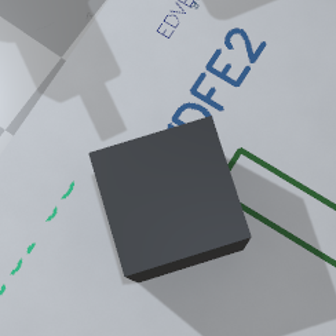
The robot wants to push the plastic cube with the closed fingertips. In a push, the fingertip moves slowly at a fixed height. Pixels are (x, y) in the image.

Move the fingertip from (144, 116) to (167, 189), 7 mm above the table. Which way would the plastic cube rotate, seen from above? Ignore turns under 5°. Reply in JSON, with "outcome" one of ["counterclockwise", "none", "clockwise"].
{"outcome": "none"}
